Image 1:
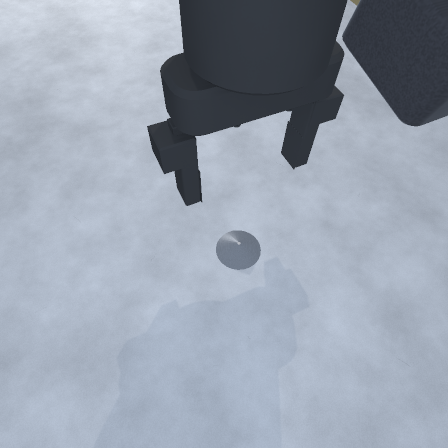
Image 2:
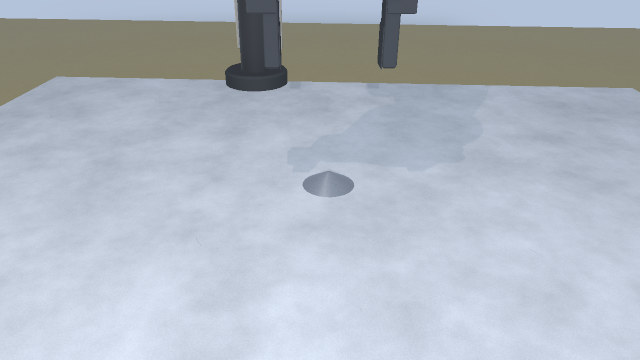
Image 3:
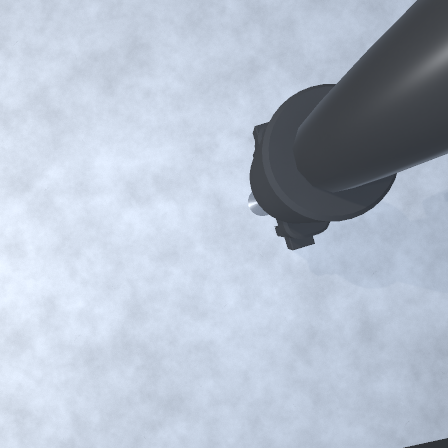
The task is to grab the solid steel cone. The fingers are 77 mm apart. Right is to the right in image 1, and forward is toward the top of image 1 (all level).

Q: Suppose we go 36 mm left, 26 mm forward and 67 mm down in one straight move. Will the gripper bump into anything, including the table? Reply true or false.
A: false
